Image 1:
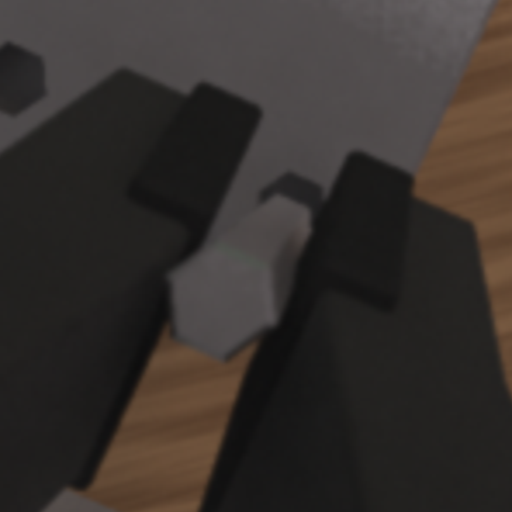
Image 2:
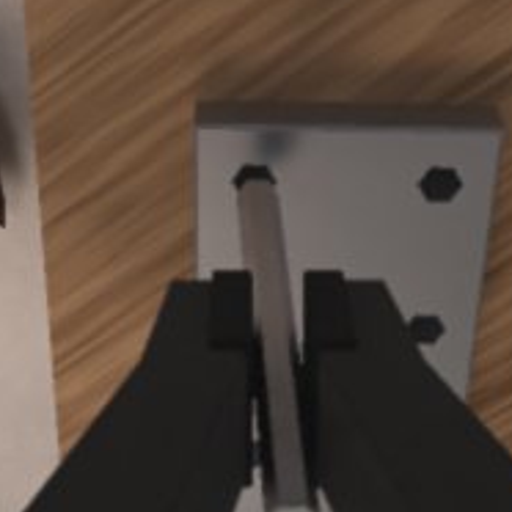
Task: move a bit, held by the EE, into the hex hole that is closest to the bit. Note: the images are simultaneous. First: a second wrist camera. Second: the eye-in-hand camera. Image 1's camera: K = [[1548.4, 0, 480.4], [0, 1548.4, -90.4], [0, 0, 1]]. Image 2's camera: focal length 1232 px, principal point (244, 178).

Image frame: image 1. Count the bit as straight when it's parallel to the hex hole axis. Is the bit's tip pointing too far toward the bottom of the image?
Yes
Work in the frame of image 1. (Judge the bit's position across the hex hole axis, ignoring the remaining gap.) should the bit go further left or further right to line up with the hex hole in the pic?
further right
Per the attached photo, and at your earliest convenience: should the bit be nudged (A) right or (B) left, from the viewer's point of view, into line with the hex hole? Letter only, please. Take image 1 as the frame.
A
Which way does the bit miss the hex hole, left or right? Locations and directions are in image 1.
left
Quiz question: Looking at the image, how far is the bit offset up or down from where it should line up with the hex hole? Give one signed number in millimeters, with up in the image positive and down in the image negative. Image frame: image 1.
-0.8 mm
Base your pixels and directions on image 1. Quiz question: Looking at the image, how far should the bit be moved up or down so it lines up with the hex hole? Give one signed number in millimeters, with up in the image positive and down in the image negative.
+0.8 mm
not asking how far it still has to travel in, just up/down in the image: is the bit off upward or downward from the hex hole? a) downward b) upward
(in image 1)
a
